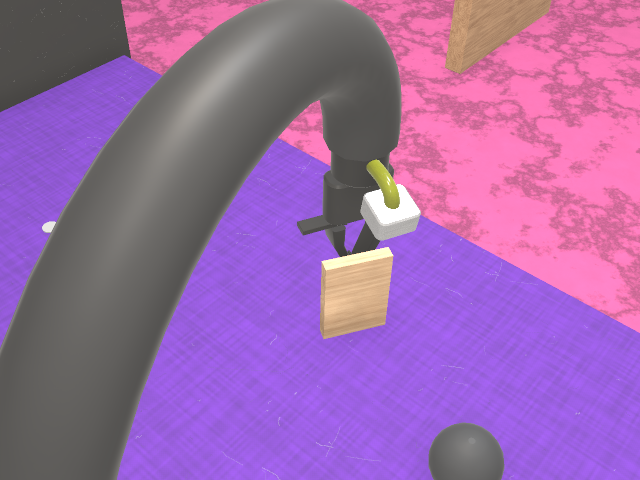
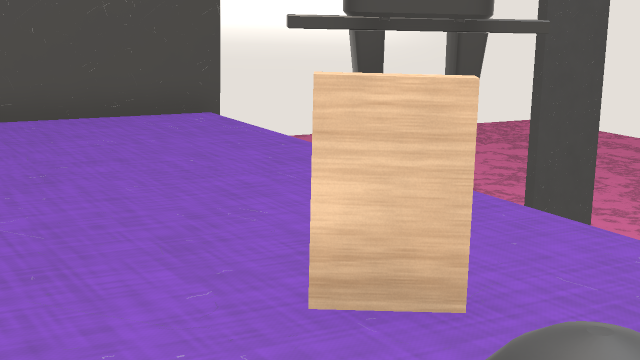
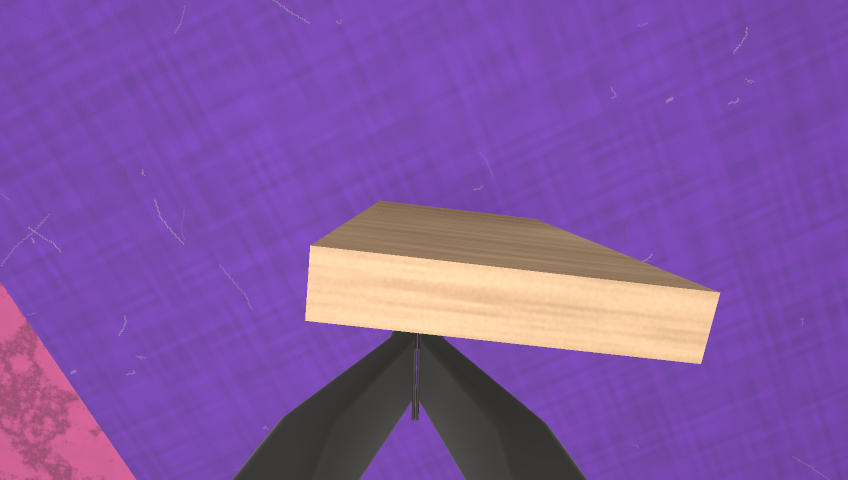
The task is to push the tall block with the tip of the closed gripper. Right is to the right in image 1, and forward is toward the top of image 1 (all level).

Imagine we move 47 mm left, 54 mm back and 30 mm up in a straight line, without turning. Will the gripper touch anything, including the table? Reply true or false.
true
